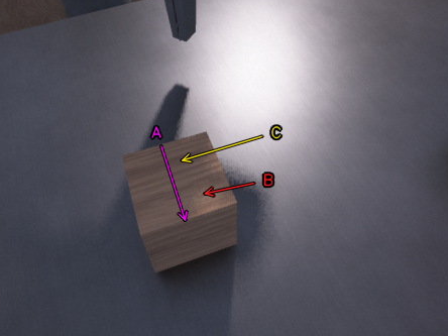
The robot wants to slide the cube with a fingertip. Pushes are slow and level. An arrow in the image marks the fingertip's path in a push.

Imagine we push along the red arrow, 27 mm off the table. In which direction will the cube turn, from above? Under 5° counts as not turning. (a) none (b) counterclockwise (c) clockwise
a
